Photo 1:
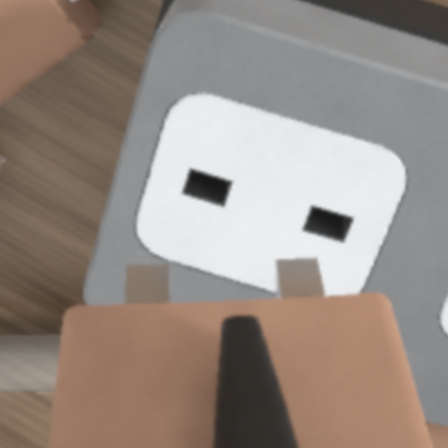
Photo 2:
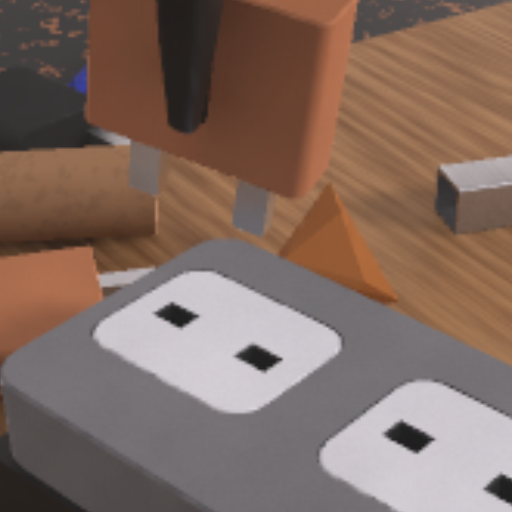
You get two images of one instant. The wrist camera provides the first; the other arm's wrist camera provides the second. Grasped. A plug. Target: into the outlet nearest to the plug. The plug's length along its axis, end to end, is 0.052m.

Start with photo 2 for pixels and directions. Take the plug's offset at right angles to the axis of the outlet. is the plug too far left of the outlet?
yes
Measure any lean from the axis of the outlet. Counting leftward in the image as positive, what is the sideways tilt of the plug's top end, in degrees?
-7°
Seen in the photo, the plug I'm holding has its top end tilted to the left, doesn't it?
No
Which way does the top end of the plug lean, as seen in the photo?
Right
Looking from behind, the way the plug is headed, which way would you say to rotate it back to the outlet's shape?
Clockwise.
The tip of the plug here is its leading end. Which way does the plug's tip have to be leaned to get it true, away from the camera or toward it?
Toward
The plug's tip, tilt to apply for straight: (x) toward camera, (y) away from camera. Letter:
x
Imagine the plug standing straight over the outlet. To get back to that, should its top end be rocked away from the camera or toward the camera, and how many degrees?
Away from the camera, 9 degrees.
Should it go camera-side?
Yes.
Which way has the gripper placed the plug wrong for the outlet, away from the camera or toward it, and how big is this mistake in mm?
Away from the camera, 5 mm.
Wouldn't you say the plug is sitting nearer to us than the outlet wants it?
No
